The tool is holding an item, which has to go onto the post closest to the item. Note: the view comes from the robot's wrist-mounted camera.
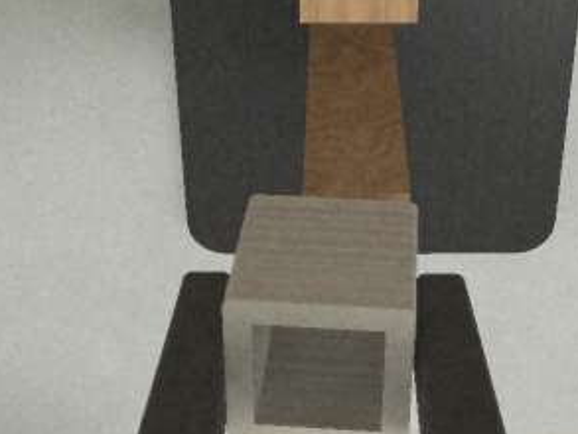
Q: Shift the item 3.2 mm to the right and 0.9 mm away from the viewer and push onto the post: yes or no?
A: No. Tilt the item's tail end 4° to the right, pivoting on its leading end. Then make that move, and push it straight on.
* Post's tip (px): (356, 237)
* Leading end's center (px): (332, 265)
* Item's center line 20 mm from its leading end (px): (319, 370)
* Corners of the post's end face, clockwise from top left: (302, 193), (410, 192), (407, 279), (304, 279)
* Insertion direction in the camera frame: [0.00, -0.48, 0.88]
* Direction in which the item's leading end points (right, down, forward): [0.07, -0.47, 0.88]
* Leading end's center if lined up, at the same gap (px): (357, 270)
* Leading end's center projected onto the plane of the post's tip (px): (332, 232)
